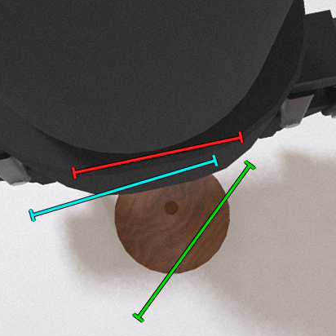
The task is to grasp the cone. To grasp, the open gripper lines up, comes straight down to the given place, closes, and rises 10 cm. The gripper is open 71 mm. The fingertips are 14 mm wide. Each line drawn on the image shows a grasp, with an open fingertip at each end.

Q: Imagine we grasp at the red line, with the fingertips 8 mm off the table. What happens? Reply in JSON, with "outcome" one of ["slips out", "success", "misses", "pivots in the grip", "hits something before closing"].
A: {"outcome": "slips out"}
